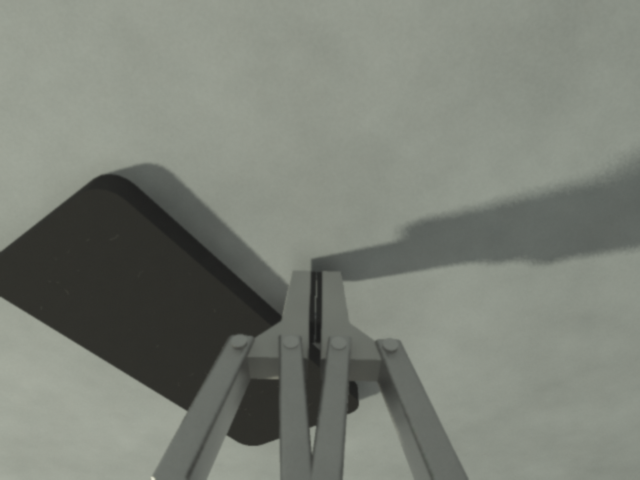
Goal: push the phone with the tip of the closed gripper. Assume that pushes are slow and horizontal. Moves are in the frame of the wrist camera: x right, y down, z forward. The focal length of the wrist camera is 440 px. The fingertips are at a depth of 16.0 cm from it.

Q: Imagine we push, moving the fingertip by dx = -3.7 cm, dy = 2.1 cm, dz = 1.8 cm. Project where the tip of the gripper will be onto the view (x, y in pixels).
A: [224, 330]

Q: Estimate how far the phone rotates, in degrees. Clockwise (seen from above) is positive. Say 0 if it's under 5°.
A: 0
